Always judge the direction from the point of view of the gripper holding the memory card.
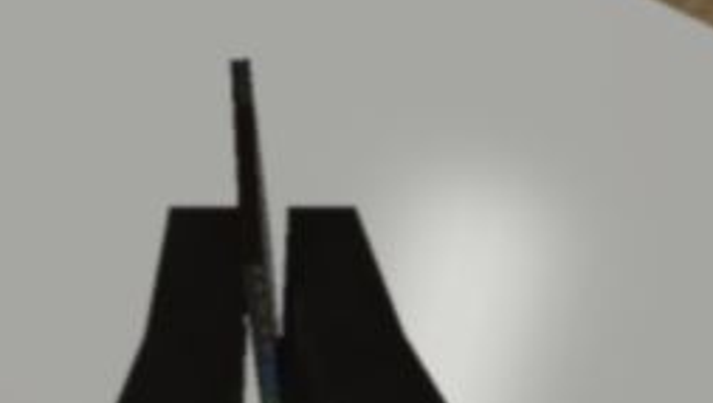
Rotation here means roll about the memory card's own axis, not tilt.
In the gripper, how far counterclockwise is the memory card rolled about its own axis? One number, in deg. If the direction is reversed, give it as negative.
8

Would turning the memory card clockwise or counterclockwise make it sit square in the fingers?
Clockwise
